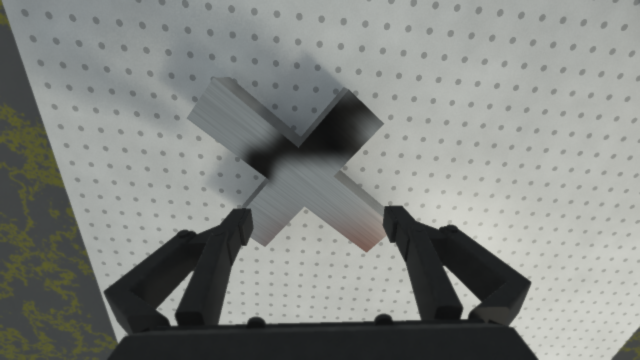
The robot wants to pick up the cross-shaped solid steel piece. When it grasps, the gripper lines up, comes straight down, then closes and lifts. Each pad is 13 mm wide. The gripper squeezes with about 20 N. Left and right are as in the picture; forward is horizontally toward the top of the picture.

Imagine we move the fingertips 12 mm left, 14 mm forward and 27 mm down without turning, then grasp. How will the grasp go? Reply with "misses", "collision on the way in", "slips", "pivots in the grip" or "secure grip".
misses
